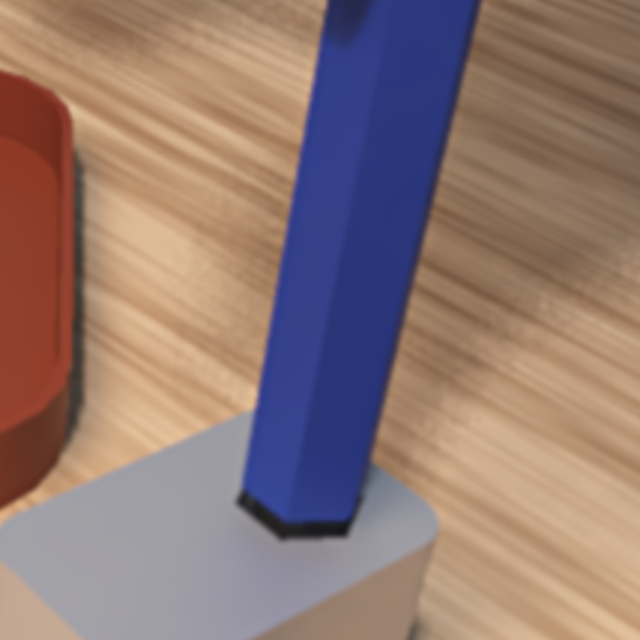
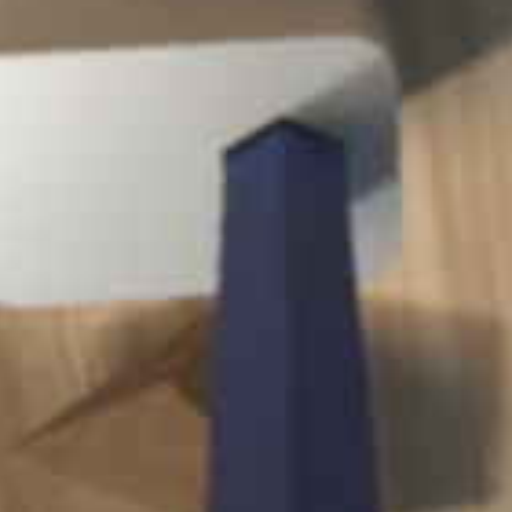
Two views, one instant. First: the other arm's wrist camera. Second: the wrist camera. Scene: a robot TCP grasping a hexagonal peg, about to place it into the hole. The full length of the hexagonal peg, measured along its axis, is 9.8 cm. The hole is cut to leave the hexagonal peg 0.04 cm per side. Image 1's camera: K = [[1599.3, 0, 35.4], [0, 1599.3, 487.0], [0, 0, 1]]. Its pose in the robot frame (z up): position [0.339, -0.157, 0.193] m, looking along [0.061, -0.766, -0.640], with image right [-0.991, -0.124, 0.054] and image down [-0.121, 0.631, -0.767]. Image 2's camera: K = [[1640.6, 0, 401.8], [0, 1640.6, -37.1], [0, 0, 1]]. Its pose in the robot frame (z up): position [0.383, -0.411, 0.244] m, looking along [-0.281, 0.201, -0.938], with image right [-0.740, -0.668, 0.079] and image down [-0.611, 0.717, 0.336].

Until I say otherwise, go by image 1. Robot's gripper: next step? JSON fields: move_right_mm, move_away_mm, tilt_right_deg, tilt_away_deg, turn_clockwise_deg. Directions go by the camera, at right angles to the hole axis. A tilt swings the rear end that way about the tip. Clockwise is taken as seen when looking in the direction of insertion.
{"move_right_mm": -0.1, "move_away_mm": 0.0, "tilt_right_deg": 0, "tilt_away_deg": 0, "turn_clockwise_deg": 0}
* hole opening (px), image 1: (299,500)
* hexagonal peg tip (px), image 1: (303,486)
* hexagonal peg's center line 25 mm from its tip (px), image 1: (333,340)
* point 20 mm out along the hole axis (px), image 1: (323,388)
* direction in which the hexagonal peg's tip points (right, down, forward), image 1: [-0.05, 0.77, 0.64]
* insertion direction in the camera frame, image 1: [-0.05, 0.77, 0.64]
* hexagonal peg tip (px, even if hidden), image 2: (286,189)
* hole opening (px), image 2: (285,179)
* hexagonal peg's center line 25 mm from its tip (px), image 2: (288,288)
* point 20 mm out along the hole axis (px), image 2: (287,254)
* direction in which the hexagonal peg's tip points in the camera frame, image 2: [-0.08, -0.34, 0.94]
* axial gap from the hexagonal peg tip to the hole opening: 3 mm
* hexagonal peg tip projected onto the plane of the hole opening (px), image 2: (285,179)
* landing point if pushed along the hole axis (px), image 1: (300,500)
